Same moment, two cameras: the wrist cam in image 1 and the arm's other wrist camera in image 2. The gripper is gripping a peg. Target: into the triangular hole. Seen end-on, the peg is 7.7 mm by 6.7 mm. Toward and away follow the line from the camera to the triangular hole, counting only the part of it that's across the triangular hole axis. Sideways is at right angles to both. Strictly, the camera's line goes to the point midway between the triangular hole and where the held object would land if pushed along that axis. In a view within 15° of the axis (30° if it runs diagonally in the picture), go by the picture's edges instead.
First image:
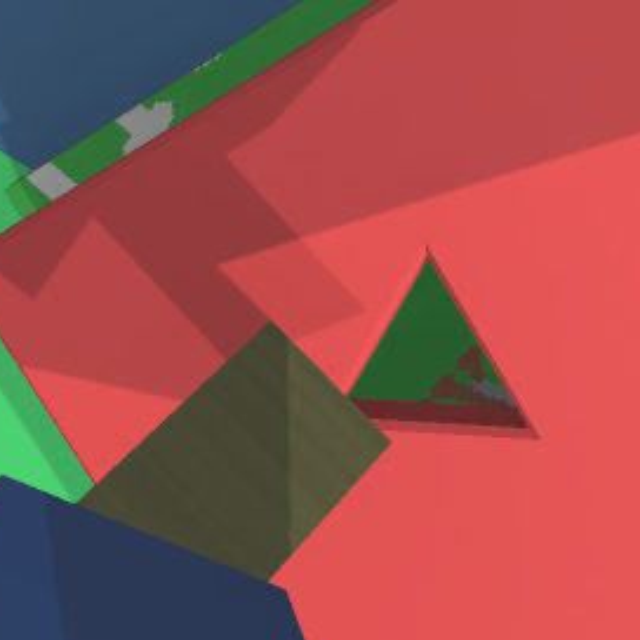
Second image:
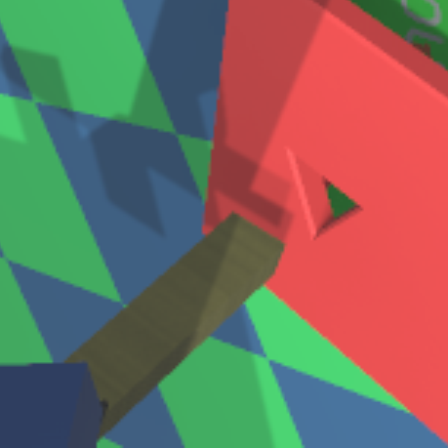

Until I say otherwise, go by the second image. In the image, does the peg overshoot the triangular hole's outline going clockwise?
No.
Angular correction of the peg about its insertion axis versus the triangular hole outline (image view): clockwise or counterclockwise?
clockwise
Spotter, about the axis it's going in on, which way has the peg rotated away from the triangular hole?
Counterclockwise
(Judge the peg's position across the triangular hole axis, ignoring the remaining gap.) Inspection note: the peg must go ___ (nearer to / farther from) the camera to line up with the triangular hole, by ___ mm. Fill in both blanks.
Nearer to, 5 mm
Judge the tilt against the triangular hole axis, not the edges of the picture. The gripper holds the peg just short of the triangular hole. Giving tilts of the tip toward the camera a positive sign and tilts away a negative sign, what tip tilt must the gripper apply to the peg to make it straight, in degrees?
-9°
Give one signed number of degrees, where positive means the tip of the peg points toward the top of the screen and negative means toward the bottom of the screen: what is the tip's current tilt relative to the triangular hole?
5
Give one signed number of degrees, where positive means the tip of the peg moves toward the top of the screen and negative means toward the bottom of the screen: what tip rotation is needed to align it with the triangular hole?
-5
